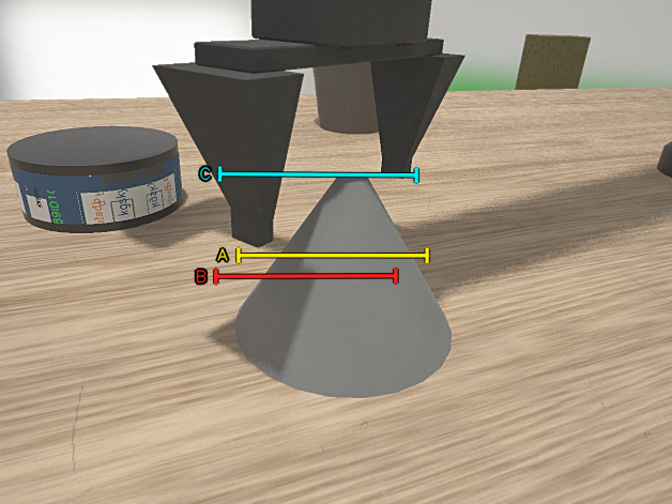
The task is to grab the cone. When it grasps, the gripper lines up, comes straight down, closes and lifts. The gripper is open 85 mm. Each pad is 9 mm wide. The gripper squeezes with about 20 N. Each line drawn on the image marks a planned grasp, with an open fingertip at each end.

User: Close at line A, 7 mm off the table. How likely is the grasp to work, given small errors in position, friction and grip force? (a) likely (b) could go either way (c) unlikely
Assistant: c
